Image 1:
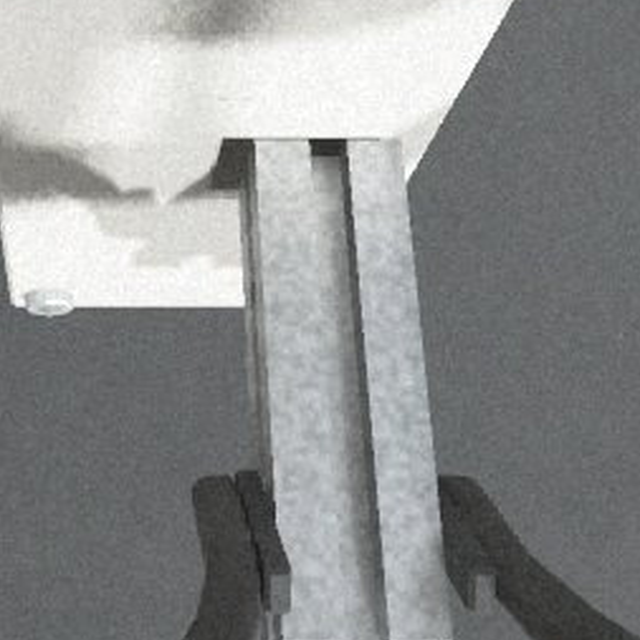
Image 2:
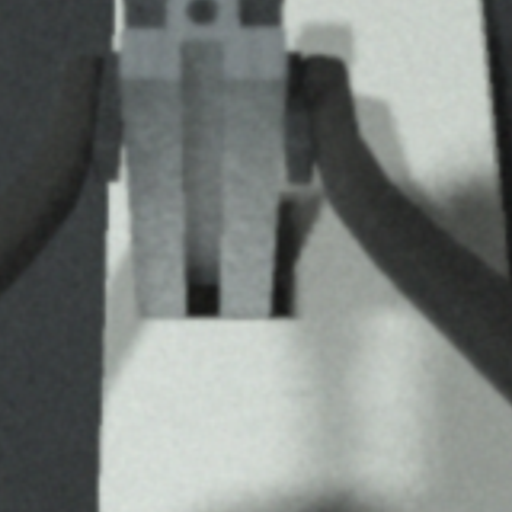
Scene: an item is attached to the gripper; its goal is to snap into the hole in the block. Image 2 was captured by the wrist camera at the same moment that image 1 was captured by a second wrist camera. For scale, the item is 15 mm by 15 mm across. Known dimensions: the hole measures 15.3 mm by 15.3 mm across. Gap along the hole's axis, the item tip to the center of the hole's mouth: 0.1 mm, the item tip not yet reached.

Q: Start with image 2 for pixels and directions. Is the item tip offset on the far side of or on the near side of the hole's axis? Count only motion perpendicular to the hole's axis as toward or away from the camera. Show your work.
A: Image 2: tip at (202, 259), hole at (228, 254)
Image 1: tip at (316, 168), hole at (287, 169)
Let g be the gap along the axis, d the offset away from image 2's camera, and s the offset to the right in image 2
s ≈ -2.9 mm
In image 2 it looks -0.7 mm out along the axis: 0.47 g + 0.88 d + 0.01 s = -0.7
In image 1 it looks 0.0 mm out along the axis: 0.92 g + 0.38 d - 0.07 s = 0.0
Solving: g = 0.1 mm, d = -0.8 mm
=> near side
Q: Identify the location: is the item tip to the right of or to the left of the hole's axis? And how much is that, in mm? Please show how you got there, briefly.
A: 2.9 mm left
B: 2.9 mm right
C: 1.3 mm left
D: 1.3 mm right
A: Tip at (202, 259), hole at (228, 254)
Gap along the axis ≈ 0.1 mm
Pushed straight in, it lands at (202, 259)
Its miss has a component of 25.6 px left
Scale that way ≈ 8.68 px/mm
Offset = 25.6 / 8.68 = 2.9 mm
=> A
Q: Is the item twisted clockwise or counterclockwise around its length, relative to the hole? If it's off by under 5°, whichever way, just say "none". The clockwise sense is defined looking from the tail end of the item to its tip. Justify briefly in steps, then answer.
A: Across its tip, its midline runs from (137, 259) to (268, 259)
Matched to the hole, that would run from (137, 259) to (268, 259)
So it's rolled about 0°
=> none
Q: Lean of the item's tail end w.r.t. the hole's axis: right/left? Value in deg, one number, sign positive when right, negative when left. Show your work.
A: Tip at (202, 259)
30 mm back along its center line: (202, 120)
If it were straight, that would be at (202, 120)
The difference has a component of 0.0 px right
At about 9.93 px/mm, that's 0.0 / 9.93 = 0.0 mm
Its tail end leans asin(0.0 / 30) = 0° that way
=> 0
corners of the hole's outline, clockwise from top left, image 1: (223, 140), (372, 140), (345, 196), (209, 196)
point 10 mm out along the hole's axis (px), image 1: (293, 257)
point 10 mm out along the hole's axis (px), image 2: (229, 212)
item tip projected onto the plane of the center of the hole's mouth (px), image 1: (315, 167)
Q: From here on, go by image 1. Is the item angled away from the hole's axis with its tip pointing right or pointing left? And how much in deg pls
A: 0°
